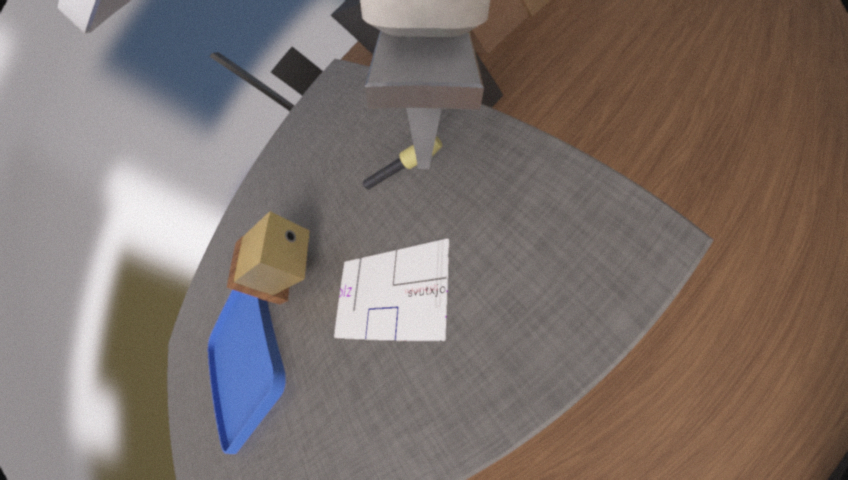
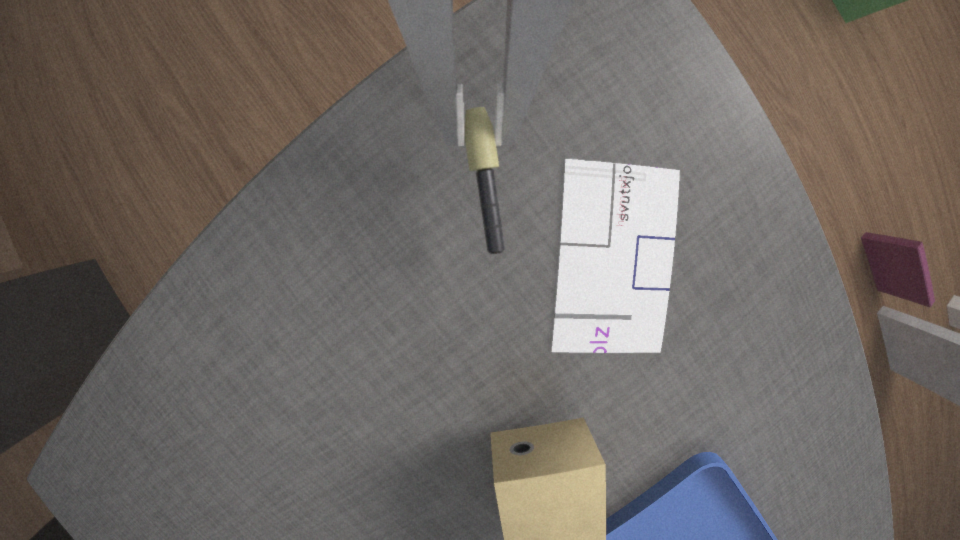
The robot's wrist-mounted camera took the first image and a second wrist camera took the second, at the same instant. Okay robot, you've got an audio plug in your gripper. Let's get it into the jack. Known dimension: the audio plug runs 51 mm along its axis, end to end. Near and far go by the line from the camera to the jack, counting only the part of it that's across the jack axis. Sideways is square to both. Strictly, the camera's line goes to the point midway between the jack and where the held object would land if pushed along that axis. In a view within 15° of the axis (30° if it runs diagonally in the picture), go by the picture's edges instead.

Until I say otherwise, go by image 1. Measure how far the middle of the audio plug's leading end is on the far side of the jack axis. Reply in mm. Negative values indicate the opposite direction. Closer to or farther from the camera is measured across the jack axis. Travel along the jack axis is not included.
-0.6

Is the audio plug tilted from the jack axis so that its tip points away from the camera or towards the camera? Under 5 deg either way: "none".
none
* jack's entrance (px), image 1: (290, 236)
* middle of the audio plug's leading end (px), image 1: (365, 185)
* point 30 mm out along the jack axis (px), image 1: (313, 219)
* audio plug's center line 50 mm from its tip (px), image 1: (436, 142)
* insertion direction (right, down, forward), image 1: [-0.81, 0.36, 0.46]
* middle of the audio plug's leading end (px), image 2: (496, 252)
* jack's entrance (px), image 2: (521, 448)
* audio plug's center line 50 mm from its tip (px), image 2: (475, 113)
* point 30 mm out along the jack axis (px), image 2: (513, 384)
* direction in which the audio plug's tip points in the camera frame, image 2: [0.15, 0.97, 0.17]
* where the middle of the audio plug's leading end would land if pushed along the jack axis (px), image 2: (523, 448)
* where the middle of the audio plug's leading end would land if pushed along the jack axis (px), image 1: (290, 236)

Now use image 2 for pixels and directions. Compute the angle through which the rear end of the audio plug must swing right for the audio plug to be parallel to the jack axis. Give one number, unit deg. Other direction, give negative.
0
